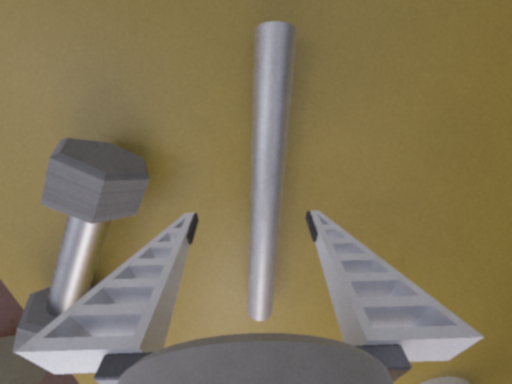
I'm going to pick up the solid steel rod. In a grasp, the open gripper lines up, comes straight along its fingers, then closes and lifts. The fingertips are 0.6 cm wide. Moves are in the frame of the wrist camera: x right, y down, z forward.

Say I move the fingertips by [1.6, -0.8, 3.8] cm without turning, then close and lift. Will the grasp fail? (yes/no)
no

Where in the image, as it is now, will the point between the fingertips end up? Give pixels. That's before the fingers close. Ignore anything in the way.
[274, 199]

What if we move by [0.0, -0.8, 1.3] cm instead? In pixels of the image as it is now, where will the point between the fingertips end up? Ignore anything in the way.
[252, 200]

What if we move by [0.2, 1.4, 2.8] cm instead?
[256, 230]

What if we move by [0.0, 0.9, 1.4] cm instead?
[252, 227]

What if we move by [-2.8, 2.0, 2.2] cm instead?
[212, 241]

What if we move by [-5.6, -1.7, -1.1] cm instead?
[144, 185]

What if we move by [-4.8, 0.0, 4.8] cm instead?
[194, 208]

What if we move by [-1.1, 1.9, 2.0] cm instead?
[236, 239]
